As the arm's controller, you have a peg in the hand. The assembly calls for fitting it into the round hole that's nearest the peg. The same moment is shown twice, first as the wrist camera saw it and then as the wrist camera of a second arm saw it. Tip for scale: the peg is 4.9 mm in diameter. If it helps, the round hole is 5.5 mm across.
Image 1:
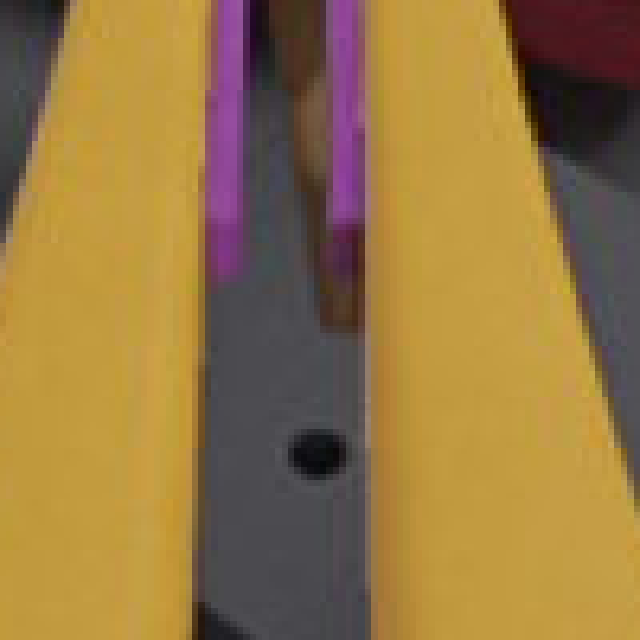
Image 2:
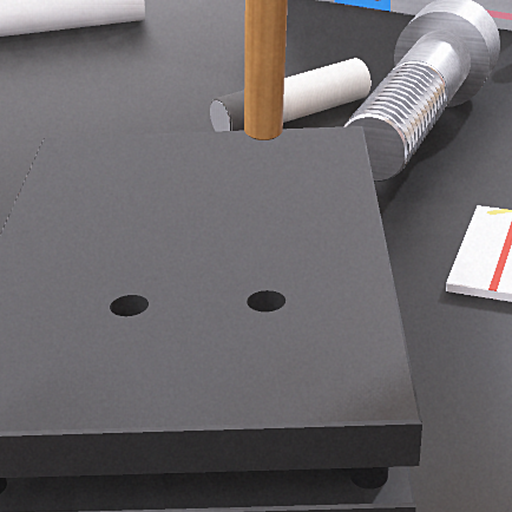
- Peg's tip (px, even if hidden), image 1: (348, 315)
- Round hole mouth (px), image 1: (318, 453)
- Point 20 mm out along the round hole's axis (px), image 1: (322, 321)
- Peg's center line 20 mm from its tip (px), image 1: (325, 151)
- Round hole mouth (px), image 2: (266, 301)
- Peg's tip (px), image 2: (263, 132)
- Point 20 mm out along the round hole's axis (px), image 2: (260, 170)
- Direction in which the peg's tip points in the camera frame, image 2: [-0.02, 0.75, 0.67]
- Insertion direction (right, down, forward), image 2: [0.04, 0.80, 0.59]
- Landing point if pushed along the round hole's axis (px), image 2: (270, 289)
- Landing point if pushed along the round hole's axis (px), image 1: (340, 474)
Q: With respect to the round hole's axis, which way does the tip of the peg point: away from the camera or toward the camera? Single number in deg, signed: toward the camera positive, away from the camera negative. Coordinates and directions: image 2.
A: -5
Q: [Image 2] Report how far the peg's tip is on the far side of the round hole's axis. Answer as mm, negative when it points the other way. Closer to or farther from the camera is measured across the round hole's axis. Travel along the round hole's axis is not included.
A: 2.9
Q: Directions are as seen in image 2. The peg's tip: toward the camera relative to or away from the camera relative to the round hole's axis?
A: Away
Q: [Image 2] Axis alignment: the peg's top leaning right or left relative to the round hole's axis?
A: Right
